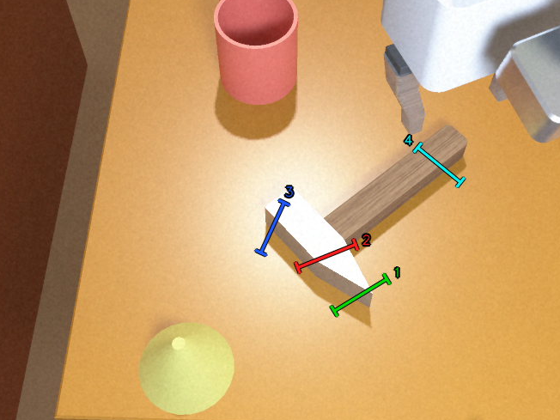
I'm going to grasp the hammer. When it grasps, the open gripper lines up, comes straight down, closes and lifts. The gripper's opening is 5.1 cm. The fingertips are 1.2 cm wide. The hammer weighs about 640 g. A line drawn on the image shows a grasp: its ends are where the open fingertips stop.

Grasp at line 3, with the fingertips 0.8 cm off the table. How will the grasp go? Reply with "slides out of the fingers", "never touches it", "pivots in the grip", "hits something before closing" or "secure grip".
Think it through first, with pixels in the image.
Open fingertips: (260, 252) and (284, 202)
Way in: a finger hits the hammer at (286, 191).
Answer: hits something before closing
